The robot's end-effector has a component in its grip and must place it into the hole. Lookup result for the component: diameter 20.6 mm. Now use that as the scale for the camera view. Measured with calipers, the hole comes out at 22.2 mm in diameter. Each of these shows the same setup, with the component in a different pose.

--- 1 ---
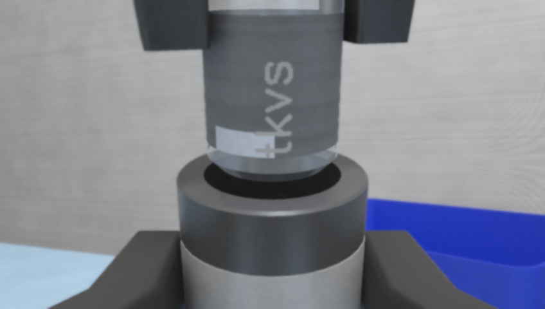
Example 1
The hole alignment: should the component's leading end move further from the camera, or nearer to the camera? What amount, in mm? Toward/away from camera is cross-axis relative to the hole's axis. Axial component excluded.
0 mm
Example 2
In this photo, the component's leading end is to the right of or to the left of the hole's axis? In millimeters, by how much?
0 mm
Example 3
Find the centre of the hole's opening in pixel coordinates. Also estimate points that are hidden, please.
(272, 171)

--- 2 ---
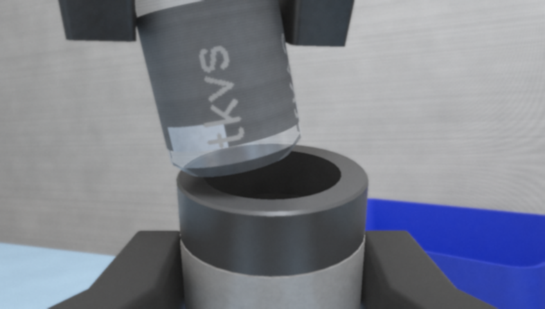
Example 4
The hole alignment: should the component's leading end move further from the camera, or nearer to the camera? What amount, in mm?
further, 2 mm
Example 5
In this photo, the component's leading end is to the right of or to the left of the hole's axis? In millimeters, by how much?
left, 5 mm
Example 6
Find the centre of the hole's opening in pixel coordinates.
(272, 171)

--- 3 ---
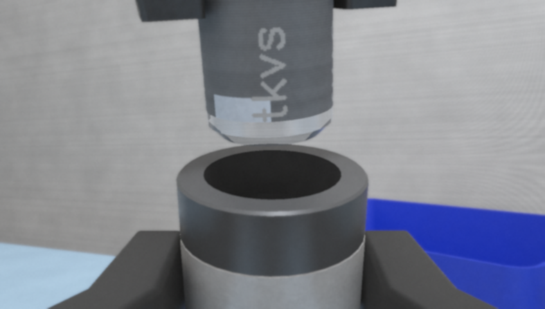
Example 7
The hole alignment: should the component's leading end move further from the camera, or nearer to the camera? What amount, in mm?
nearer, 4 mm
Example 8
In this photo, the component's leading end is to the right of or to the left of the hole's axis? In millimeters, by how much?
0 mm
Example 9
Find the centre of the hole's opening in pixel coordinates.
(272, 171)

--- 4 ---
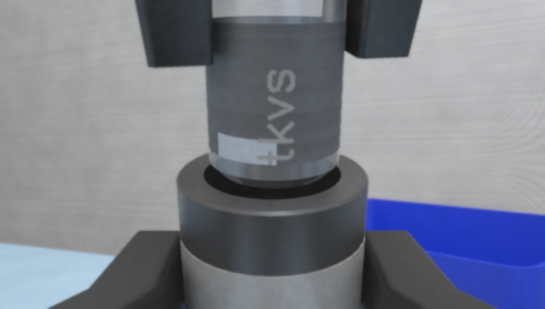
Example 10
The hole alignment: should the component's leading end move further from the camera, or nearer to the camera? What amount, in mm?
0 mm
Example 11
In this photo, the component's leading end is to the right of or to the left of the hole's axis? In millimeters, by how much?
0 mm
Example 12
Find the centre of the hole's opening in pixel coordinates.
(272, 171)

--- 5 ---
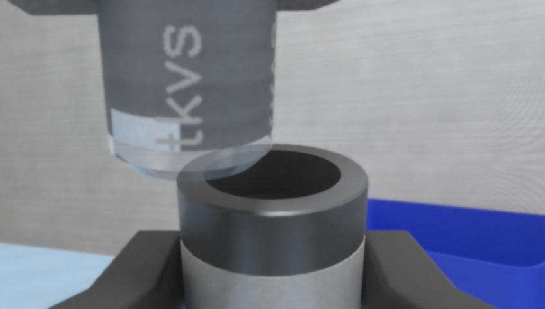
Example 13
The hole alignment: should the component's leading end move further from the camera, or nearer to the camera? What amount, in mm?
further, 12 mm
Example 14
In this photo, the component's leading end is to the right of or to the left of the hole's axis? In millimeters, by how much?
left, 11 mm
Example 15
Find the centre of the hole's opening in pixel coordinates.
(272, 171)

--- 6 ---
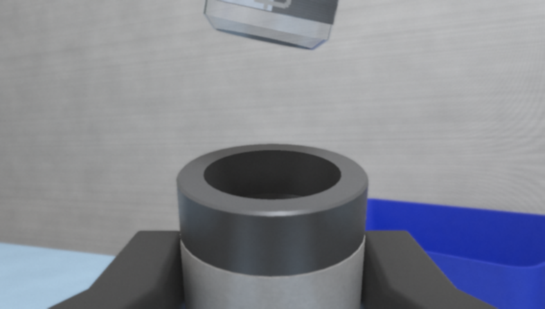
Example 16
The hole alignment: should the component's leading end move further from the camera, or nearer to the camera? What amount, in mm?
nearer, 6 mm
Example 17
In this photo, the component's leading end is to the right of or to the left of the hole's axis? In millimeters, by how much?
left, 1 mm
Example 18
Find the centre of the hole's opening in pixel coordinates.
(272, 171)

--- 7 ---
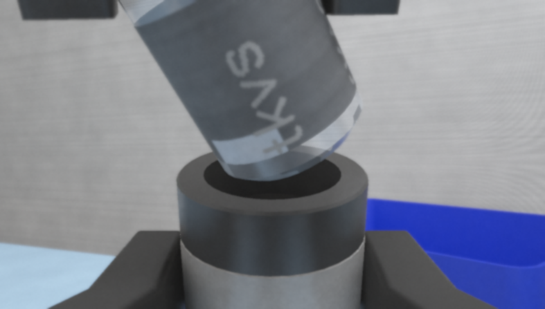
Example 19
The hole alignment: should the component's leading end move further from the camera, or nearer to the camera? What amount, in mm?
further, 10 mm
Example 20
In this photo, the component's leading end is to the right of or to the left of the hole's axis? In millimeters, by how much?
right, 4 mm
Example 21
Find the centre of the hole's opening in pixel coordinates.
(272, 171)

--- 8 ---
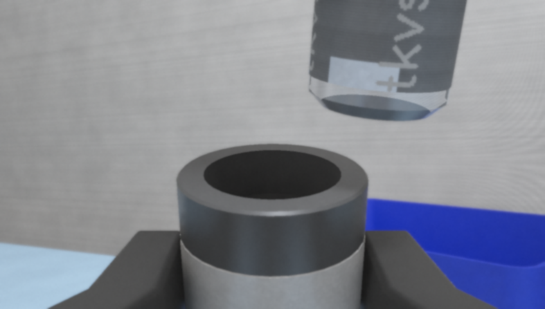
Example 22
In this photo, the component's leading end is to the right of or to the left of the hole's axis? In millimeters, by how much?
right, 15 mm
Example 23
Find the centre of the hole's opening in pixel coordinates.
(272, 171)
